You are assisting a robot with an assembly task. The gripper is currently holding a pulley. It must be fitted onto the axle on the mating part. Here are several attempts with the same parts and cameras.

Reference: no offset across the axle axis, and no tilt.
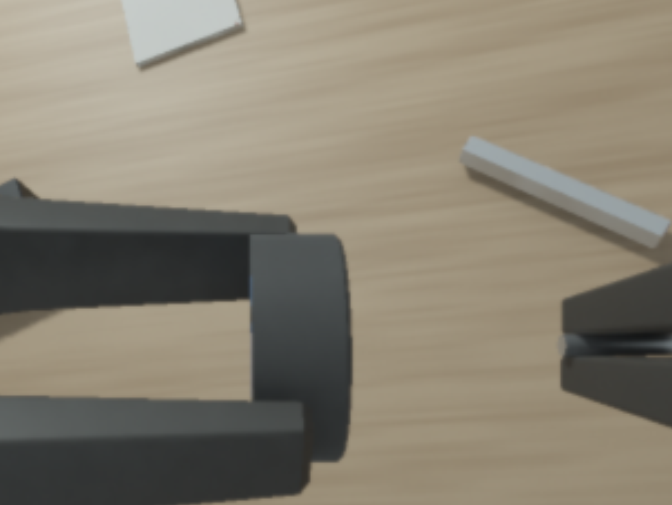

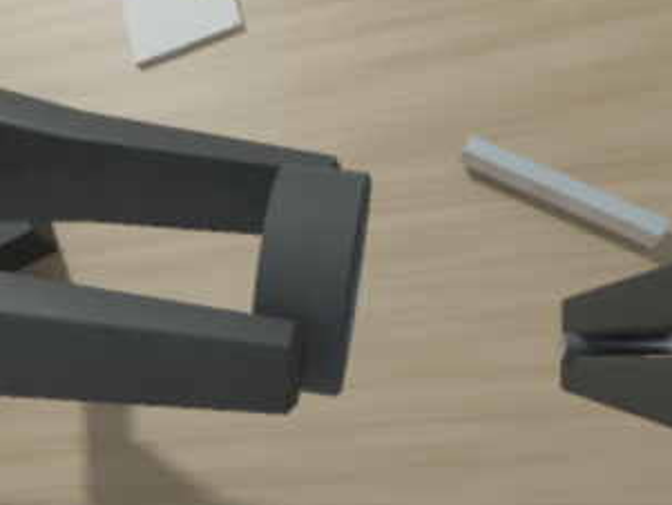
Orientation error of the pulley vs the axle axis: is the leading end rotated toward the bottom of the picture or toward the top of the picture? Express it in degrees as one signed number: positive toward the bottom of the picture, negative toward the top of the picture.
9
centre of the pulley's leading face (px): (356,286)
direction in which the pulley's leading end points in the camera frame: [0.96, 0.14, -0.23]

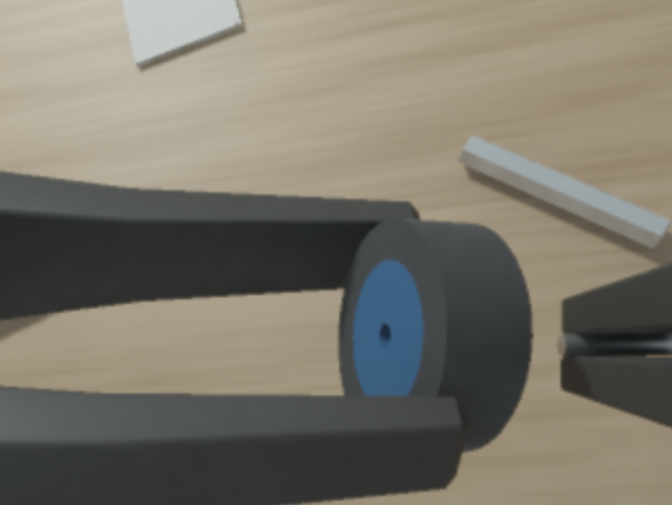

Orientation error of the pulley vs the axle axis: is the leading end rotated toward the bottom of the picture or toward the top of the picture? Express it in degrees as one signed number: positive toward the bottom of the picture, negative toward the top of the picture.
2
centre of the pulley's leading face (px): (464,337)
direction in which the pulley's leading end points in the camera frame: [0.98, 0.03, 0.22]

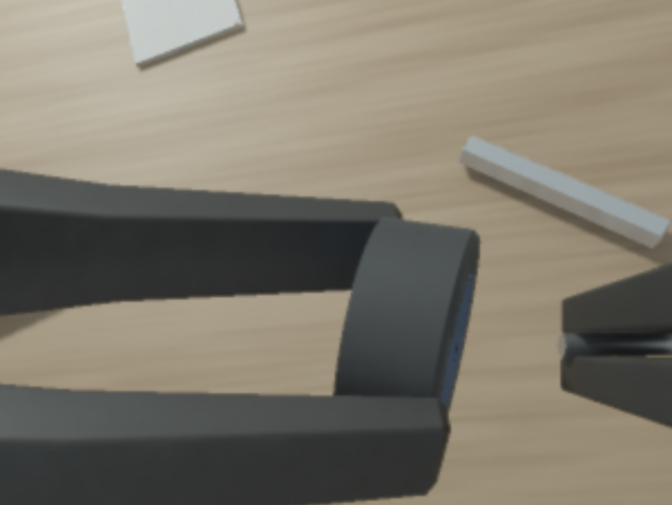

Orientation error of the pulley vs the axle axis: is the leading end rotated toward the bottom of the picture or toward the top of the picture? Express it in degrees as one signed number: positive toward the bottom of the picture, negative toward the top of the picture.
12
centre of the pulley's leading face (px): (456,350)
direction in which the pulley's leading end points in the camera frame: [0.91, 0.20, -0.38]

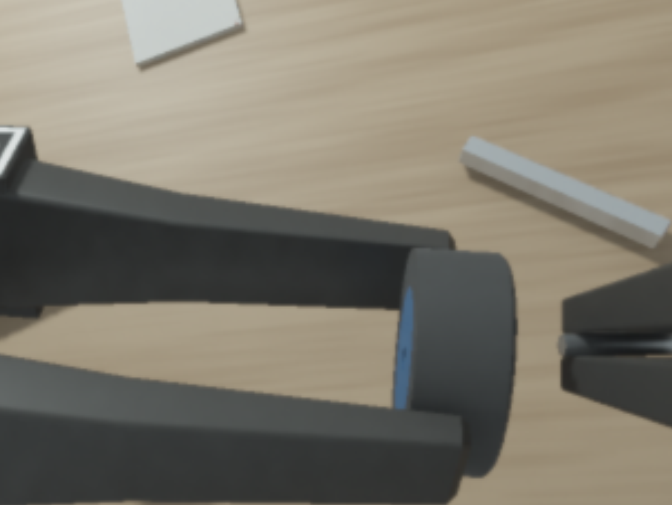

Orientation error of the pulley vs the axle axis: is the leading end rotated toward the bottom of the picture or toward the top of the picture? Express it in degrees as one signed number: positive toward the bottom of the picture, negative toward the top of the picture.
5
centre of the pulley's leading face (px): (491,365)
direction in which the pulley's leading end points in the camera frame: [0.98, 0.08, -0.17]

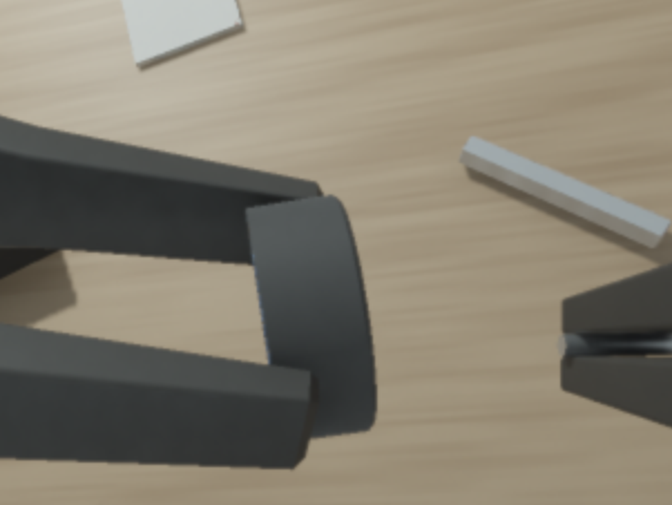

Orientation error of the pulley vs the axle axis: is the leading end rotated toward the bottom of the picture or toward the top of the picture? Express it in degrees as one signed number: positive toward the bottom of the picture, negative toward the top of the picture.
-8
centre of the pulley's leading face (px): (353,312)
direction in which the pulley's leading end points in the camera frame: [0.98, -0.15, -0.09]

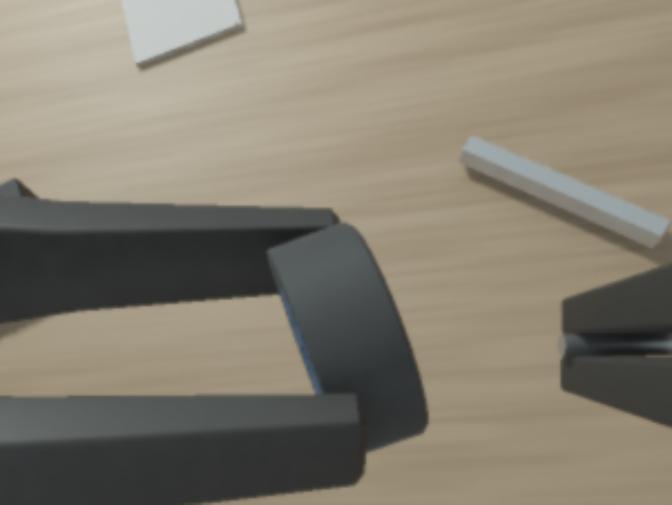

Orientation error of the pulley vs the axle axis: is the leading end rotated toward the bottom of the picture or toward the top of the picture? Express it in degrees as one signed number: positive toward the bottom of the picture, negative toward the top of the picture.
-19
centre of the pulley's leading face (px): (385,325)
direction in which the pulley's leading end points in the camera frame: [0.93, -0.34, -0.10]

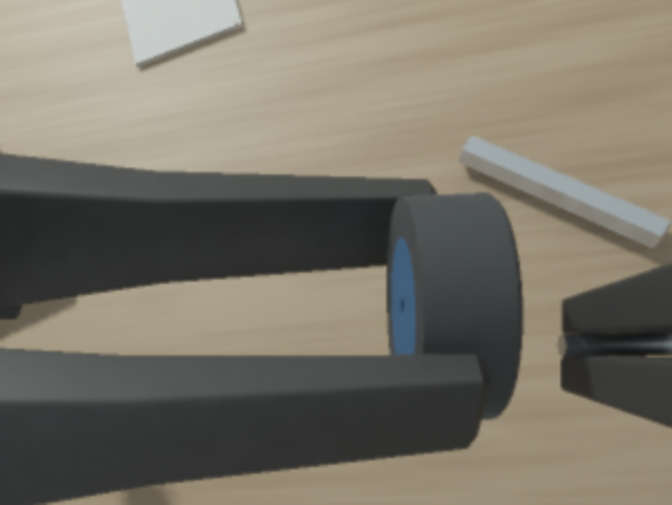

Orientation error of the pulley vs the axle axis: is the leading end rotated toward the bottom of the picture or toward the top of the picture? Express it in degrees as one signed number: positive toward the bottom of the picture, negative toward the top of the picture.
-1
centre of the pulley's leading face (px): (490,306)
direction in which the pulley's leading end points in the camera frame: [0.99, -0.04, -0.11]
